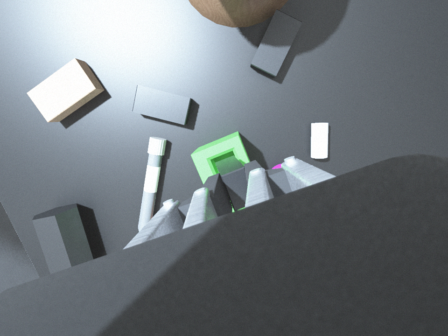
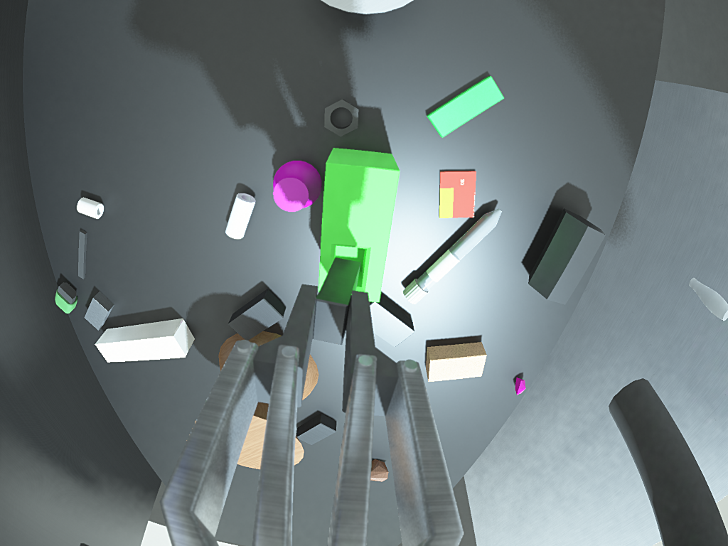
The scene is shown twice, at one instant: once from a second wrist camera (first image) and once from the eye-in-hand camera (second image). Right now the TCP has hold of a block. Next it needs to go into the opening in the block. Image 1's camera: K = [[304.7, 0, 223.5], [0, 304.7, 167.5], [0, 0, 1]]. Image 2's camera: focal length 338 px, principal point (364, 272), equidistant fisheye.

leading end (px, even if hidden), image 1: (229, 173)
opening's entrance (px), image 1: (228, 171)
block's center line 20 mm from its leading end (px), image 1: (233, 179)
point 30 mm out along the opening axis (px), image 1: (226, 181)
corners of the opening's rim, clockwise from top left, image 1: (209, 160), (232, 150), (246, 183), (223, 192)
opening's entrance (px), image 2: (348, 268)
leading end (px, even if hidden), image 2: (345, 277)
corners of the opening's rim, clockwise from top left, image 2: (334, 247), (366, 250), (362, 289), (332, 286)
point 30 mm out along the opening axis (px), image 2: (346, 299)
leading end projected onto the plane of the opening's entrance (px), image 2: (346, 268)
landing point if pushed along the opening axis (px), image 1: (229, 170)
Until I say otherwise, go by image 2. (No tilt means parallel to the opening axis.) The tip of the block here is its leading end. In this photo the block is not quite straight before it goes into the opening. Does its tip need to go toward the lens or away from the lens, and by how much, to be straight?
Toward the lens, 4°
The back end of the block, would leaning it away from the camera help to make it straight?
Yes
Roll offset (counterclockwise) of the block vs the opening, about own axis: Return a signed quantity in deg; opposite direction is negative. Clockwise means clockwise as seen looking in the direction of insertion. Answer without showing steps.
-2
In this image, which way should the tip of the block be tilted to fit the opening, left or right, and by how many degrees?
Left, 7 degrees
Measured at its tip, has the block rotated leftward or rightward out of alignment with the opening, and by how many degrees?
Rightward, 7°
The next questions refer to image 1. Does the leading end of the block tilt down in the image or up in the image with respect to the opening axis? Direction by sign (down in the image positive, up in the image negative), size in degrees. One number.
0
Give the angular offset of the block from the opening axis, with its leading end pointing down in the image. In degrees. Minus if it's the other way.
0
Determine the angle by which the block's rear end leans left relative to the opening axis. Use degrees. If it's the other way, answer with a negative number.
-8
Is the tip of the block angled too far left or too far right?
Too far left
